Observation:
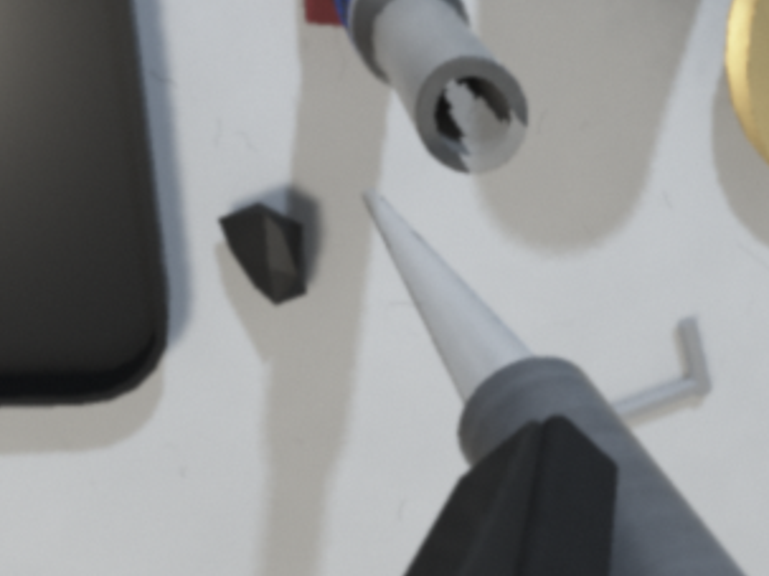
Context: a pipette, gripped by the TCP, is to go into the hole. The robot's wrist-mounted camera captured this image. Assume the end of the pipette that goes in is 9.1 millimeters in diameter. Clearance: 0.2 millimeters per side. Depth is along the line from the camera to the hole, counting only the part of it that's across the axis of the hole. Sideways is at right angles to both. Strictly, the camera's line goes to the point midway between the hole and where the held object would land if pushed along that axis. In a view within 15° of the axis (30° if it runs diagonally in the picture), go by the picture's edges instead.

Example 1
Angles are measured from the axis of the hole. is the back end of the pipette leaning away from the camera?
yes

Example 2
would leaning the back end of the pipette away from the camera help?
no

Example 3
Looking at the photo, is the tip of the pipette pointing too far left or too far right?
It's pointing too far left.

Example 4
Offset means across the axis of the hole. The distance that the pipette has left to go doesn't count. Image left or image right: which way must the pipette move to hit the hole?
Image right
